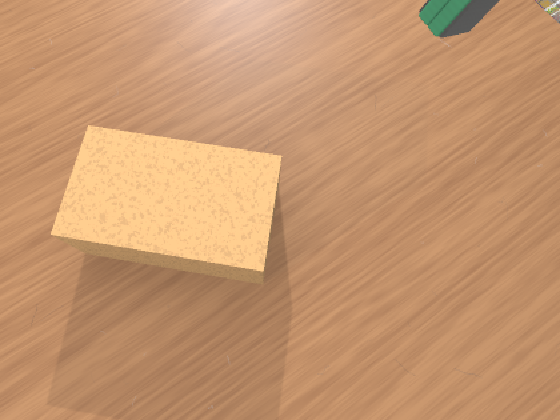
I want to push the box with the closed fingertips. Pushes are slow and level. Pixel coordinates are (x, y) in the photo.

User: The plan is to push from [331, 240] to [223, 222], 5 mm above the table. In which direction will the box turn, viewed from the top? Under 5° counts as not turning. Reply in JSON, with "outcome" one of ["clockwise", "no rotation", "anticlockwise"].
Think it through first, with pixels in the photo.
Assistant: In the photo, it goes mostly left.
The center of mass is at [178, 207]. Projected to the push's height, it's at [183, 216].
The push's line passes through the center of mass.
Pushing left, through the center of mass, slides it with almost no turn.
Answer: {"outcome": "no rotation"}
